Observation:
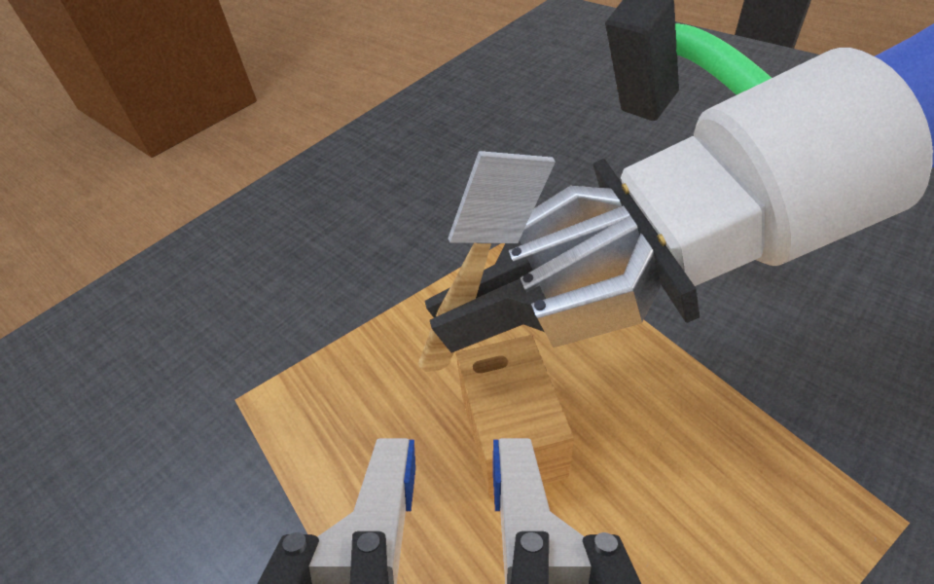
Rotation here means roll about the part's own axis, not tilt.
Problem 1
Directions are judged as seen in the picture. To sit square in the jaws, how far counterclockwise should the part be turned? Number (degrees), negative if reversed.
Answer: -6
